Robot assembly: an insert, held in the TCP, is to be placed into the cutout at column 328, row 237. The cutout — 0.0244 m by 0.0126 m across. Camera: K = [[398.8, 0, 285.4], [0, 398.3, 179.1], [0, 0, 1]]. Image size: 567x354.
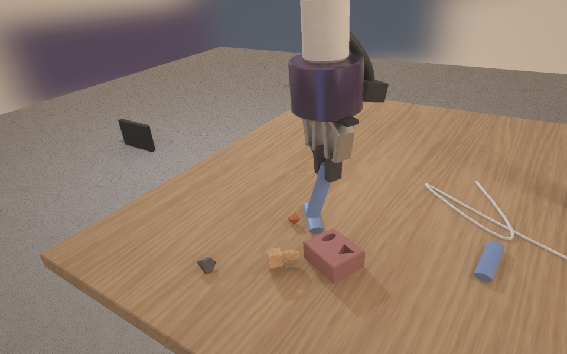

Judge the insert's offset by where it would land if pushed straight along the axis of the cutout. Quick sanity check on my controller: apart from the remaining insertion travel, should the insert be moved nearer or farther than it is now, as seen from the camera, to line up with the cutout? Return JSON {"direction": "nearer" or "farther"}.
{"direction": "farther"}

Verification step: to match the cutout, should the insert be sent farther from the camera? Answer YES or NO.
YES

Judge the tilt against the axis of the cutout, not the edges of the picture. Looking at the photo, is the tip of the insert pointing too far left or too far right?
It's pointing too far left.

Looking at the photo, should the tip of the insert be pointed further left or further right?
It should be pointed further right.

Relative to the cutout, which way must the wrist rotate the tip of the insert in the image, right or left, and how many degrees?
Right, 17 degrees

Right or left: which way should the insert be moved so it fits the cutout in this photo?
right

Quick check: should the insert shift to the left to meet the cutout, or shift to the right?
It should shift to the right.
